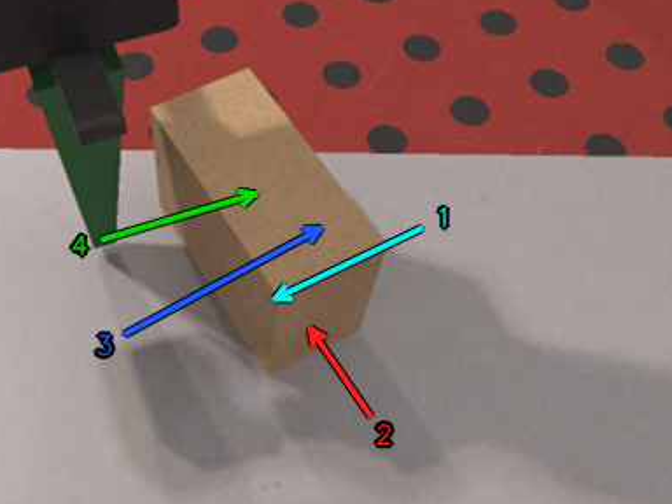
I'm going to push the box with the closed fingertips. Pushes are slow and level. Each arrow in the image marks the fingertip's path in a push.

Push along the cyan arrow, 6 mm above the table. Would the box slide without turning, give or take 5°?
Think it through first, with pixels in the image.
The push goes from (420, 228) to (275, 298).
In the image, it goes mostly left.
The center of mass is at (259, 223). Projected to the push's height, it's at (256, 257).
The push's line passes below the center of mass.
Pushing left, below the center of mass, turns it clockwise.
Answer: No.
